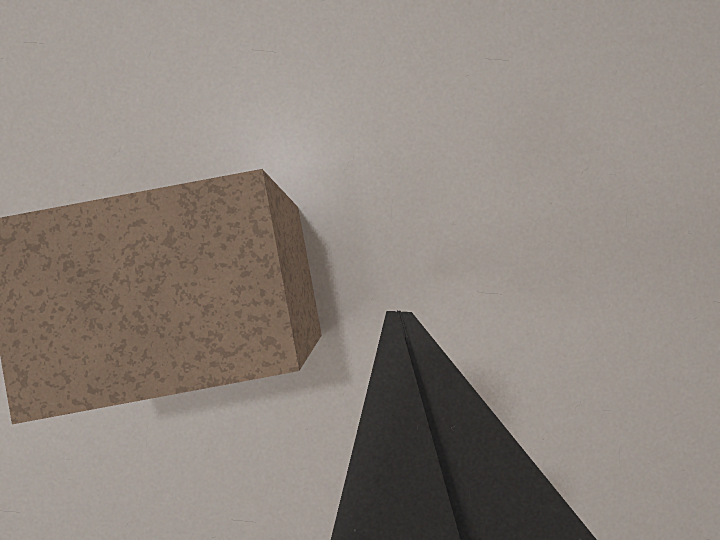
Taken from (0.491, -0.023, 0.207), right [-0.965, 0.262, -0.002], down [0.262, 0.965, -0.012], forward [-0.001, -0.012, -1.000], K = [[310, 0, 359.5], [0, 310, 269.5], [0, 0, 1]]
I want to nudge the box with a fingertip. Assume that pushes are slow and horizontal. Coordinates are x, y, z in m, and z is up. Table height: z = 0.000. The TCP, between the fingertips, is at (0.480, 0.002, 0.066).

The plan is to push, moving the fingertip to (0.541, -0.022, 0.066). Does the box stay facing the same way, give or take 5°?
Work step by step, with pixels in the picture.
The push goes from (397, 321) to (255, 305).
In the picture, it goes mostly left.
The center of mass is at (187, 291). Projected to the push's height, it's at (152, 294).
The push's line passes through the center of mass.
Pushing left, through the center of mass, slides it with almost no turn.
Answer: Yes.
